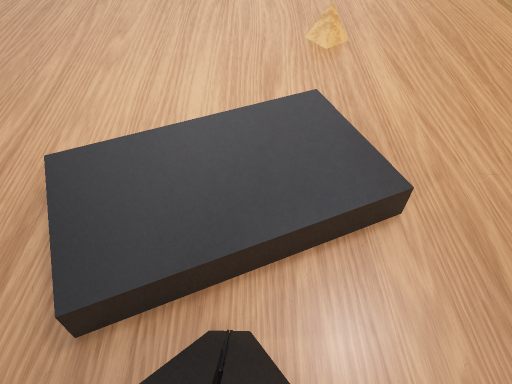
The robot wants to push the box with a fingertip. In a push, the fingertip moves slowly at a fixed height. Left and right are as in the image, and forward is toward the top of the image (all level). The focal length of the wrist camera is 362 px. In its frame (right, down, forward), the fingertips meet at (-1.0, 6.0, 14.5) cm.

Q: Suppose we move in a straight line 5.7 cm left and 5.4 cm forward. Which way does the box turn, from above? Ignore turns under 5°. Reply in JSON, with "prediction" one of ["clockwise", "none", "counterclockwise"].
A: {"prediction": "clockwise"}

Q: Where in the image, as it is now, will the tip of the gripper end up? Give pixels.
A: (120, 231)

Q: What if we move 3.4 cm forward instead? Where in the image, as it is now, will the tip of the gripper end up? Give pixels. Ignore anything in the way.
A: (233, 267)
